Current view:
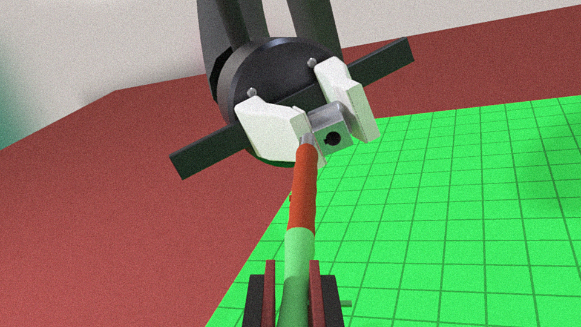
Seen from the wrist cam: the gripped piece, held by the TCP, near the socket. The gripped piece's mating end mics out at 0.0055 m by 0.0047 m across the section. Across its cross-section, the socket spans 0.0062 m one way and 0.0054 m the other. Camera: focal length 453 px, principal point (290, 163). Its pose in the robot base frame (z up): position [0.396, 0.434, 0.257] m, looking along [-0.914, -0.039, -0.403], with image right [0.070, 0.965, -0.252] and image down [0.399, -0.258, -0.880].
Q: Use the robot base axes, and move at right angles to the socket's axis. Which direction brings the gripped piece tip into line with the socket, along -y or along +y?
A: +y

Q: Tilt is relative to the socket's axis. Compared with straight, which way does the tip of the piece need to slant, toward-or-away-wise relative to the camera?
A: Away from the camera

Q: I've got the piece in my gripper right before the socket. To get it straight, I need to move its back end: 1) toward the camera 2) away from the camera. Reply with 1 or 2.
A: 1
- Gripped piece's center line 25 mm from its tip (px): (305, 176)

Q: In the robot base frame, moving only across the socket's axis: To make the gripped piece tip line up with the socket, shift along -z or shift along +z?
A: -z

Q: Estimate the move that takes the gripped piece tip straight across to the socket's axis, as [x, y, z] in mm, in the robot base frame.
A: [0.6, 8.7, -3.2]
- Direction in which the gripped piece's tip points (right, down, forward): [0.07, -0.54, 0.84]
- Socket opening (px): (333, 138)
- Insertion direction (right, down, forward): [0.00, -0.38, 0.93]

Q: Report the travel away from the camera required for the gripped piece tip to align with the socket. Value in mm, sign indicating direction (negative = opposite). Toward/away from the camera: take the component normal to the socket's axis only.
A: 2.8

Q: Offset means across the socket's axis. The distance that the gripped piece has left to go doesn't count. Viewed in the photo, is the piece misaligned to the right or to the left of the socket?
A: Left

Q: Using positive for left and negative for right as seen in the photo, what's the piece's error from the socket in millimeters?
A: +8.9 mm

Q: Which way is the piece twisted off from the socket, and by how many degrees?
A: Clockwise, 19.3°

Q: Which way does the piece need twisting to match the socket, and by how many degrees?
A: Counterclockwise, 19.3°
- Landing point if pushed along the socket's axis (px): (308, 136)
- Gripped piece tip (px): (308, 137)
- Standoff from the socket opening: 1.6 mm
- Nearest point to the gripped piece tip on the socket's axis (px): (333, 140)

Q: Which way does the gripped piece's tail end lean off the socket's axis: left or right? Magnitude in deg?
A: 6.5° left

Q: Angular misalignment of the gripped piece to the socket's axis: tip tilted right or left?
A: Right

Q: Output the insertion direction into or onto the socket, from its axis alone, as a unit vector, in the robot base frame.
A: [-1.00, 0.06, -0.04]
